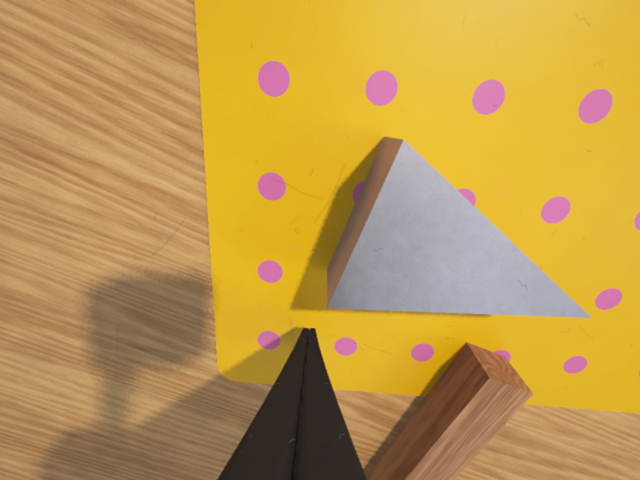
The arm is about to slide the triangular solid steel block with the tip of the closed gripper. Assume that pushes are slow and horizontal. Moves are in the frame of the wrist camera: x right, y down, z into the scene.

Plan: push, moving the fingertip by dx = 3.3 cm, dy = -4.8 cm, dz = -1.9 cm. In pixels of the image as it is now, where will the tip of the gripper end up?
[391, 239]

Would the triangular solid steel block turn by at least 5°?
Yes.
